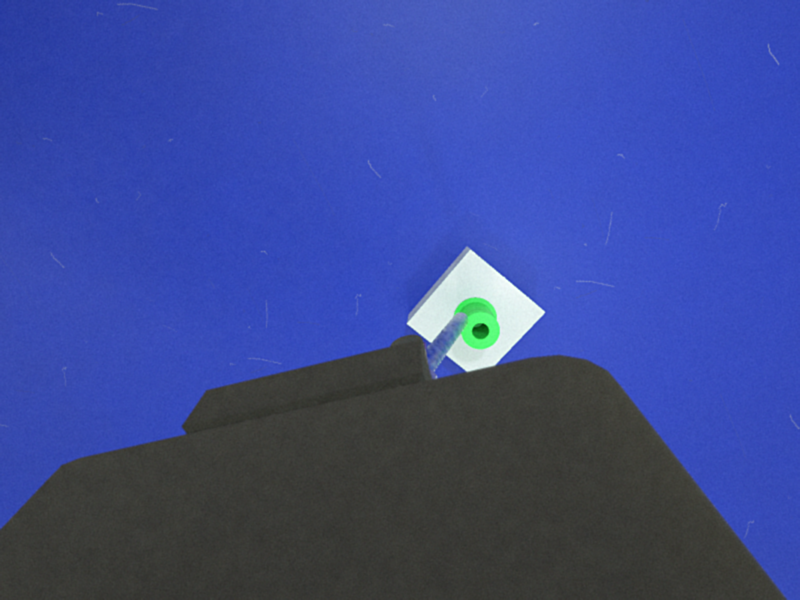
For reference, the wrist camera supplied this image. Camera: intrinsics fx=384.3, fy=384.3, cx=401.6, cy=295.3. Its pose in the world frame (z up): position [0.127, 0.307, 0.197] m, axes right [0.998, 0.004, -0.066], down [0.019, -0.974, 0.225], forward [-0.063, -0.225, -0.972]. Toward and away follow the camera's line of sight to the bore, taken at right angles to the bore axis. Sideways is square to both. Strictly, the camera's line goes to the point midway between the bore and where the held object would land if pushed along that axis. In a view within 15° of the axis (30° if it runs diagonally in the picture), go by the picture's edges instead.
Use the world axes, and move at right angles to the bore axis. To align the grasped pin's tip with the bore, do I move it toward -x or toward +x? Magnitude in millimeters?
+x, 8.8 mm
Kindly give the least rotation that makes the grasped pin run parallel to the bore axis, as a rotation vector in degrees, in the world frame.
[-4, 19, 0]
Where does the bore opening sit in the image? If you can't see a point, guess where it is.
(480, 331)
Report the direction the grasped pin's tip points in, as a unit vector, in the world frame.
[0.32, 0.06, -0.94]
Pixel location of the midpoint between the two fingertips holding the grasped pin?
(416, 368)
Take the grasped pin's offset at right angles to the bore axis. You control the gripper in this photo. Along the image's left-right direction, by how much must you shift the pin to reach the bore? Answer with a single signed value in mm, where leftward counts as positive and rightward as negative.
-6.2 mm
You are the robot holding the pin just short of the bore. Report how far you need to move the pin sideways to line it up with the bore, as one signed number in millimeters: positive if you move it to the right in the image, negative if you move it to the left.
+6.2 mm
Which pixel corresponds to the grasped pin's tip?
(460, 319)
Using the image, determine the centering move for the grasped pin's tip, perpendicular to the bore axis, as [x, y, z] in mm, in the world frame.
[8.8, -5.5, 0.0]
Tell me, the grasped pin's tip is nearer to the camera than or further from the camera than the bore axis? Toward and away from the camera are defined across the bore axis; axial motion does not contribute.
Nearer
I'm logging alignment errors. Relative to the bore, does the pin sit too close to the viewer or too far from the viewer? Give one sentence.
It sits too close to the viewer.
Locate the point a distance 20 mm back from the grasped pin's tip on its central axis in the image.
(447, 336)
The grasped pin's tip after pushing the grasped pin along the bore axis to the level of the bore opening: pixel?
(460, 318)
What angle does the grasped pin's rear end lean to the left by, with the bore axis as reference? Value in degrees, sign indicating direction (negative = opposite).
19
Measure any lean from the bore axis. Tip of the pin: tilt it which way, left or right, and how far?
19° to the left
